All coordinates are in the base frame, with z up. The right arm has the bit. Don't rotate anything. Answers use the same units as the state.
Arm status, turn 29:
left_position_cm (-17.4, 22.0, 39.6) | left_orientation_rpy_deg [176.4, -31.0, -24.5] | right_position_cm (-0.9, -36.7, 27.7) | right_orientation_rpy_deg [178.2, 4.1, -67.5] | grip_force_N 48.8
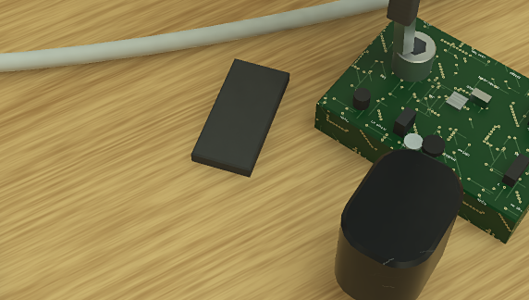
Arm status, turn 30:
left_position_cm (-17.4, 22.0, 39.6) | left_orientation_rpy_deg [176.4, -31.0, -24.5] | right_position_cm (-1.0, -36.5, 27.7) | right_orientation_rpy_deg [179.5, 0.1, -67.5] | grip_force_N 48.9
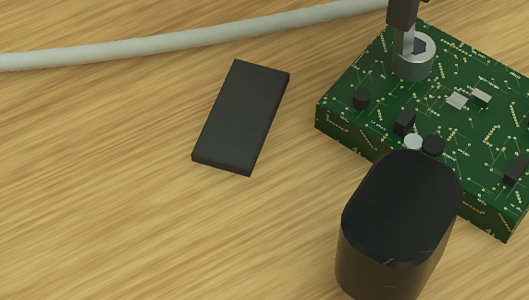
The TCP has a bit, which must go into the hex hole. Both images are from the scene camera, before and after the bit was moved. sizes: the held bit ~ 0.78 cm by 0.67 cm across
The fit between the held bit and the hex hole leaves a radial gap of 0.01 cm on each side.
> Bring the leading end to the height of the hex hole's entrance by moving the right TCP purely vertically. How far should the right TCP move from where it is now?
(0.0, 0.0, 0.0)
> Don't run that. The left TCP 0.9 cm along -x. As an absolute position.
(-18.3, 22.0, 39.6)
